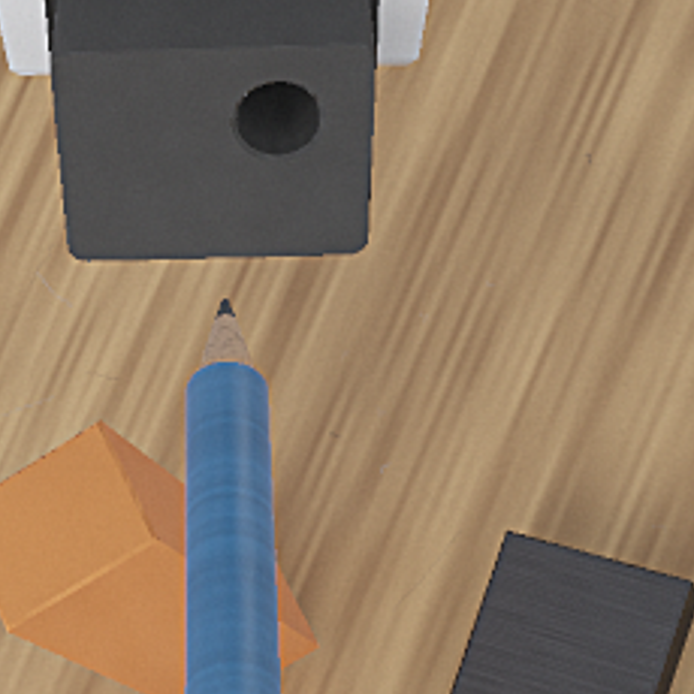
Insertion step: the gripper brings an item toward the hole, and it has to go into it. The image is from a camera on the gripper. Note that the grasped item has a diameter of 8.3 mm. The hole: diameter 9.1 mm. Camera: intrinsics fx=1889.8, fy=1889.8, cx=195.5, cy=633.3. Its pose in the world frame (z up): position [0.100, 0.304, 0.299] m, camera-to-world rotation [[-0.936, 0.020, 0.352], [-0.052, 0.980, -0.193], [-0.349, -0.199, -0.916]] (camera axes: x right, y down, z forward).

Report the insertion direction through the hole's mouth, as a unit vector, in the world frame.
[0.22, -0.86, -0.46]
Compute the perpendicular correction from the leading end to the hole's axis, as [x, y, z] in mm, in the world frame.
[-8.1, -5.0, 5.5]
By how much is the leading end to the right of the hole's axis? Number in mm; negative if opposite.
-6
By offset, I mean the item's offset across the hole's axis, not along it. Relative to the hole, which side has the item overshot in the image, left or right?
Left
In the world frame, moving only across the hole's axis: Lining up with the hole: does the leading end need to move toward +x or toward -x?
-x
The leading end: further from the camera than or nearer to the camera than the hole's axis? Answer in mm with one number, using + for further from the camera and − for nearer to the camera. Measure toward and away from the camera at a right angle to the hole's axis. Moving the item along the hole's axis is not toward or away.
+9
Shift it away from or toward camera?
Toward
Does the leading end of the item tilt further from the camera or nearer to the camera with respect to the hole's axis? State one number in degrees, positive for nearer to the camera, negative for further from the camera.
0
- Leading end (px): [225, 301]
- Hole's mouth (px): [278, 121]
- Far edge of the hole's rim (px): [279, 157]
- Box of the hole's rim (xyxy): [236, 84, 320, 157]
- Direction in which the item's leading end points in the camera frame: [0.00, -0.75, 0.66]
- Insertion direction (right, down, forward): [0.00, -0.75, 0.67]
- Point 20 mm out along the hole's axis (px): [284, 233]
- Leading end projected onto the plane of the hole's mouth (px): [223, 193]
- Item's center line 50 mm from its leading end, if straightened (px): [232, 661]
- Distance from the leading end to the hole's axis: 11 mm
